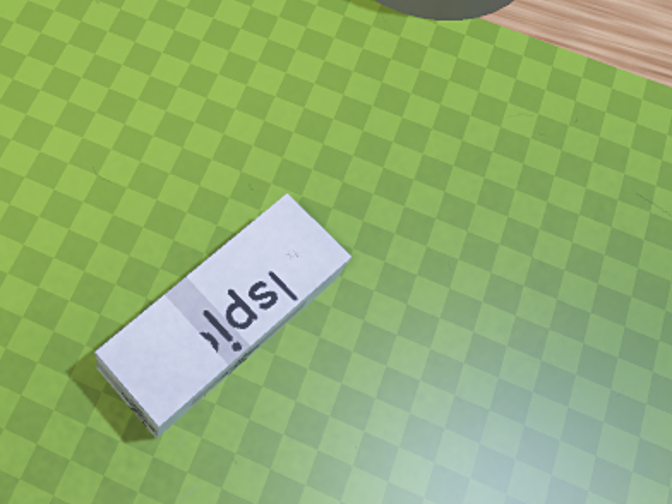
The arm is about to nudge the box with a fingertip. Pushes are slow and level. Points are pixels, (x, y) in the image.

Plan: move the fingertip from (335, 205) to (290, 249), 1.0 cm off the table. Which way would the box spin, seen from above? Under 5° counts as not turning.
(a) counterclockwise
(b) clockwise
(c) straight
c
